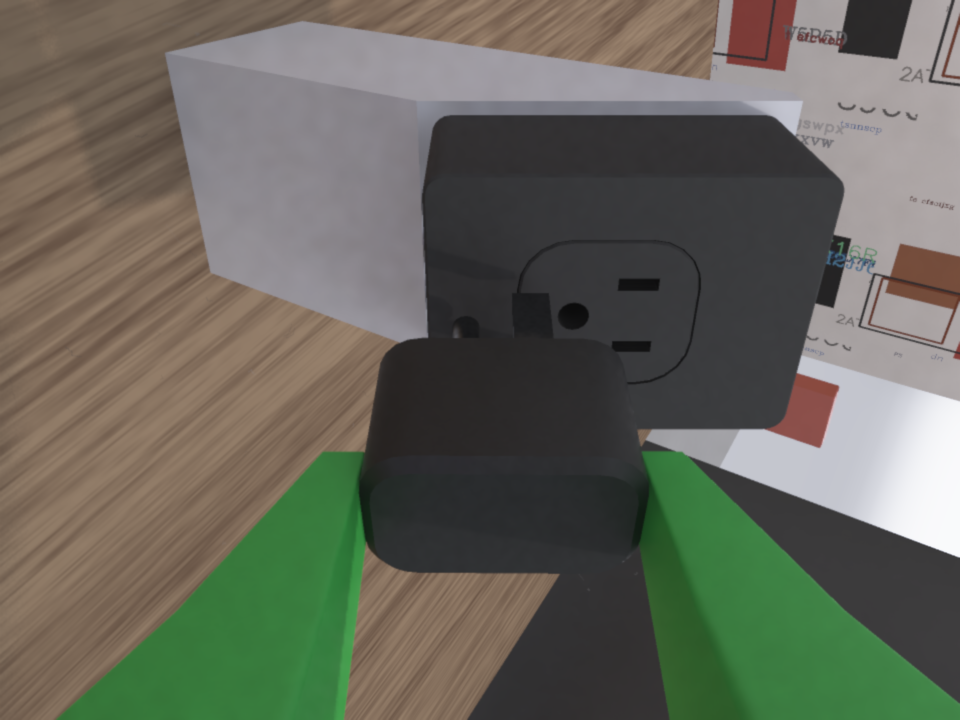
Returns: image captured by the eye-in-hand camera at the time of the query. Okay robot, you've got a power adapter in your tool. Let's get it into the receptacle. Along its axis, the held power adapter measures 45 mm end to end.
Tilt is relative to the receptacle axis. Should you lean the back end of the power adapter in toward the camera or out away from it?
toward
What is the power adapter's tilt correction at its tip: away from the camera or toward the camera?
The tip needs 5° away from the camera.
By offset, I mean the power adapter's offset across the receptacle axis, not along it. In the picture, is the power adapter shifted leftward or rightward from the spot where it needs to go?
It's shifted leftward.
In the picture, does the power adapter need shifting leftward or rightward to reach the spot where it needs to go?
It needs shifting rightward.
